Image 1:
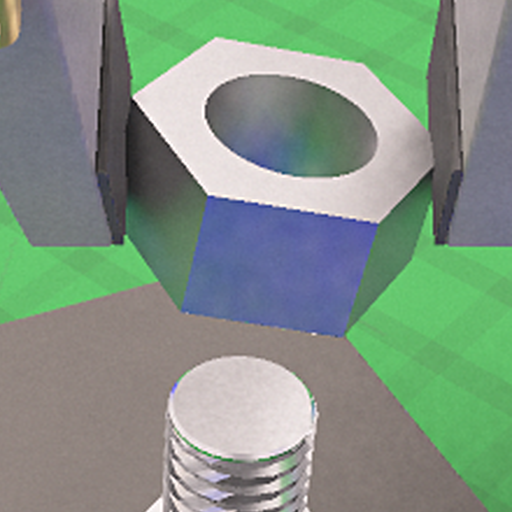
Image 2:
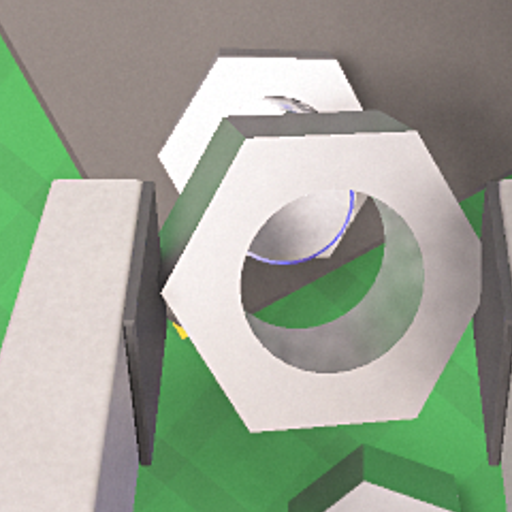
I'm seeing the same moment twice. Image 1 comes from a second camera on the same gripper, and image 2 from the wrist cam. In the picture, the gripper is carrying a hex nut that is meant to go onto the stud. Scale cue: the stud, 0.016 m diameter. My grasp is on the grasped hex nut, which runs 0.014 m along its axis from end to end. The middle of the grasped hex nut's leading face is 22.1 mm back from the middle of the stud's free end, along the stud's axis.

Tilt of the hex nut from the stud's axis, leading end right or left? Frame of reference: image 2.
left

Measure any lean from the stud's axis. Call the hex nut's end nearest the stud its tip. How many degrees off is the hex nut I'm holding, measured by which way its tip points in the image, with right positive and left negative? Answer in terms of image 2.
-8°

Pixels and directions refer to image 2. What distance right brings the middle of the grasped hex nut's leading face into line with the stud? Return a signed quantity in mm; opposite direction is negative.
-0.6

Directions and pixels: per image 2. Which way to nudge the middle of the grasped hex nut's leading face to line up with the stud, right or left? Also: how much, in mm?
left, 0.6 mm
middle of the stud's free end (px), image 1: (242, 403)
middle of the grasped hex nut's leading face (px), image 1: (261, 238)
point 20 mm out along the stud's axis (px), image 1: (254, 252)
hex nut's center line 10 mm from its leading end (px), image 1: (283, 155)
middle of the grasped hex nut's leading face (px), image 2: (302, 245)
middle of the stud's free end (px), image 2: (284, 197)
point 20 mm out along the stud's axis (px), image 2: (294, 236)
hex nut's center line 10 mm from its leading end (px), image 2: (324, 271)
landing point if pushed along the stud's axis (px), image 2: (290, 201)
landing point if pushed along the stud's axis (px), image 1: (247, 406)
